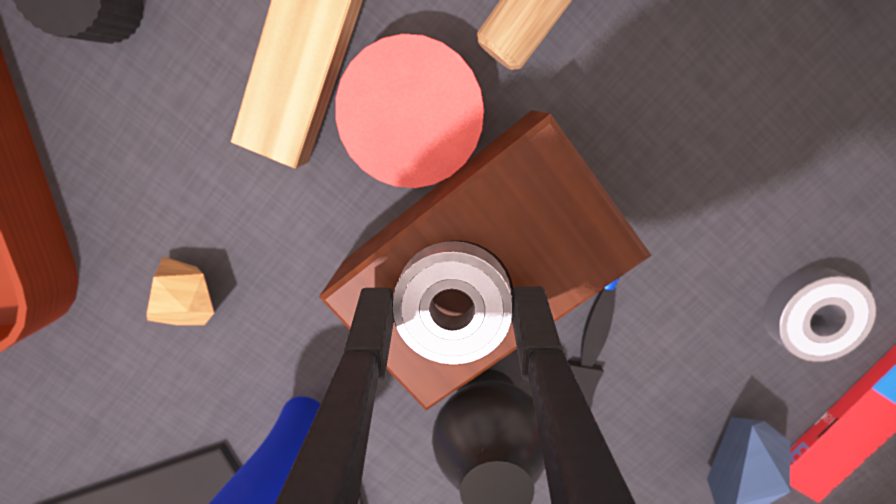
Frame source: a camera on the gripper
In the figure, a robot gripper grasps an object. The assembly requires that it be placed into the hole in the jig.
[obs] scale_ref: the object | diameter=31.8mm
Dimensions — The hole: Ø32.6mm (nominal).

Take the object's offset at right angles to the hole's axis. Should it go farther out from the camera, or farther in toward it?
Farther out from the camera, 0.8 mm.

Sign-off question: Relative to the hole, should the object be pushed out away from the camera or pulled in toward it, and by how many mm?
Out away from the camera, 0.8 mm

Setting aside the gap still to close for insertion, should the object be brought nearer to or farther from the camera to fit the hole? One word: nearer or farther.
farther

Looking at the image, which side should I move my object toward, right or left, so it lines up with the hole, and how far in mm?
Right, 0.7 mm

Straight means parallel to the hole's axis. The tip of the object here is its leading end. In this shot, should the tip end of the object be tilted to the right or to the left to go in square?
It should be tilted to the left.

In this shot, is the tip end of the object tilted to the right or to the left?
It's tilted to the right.
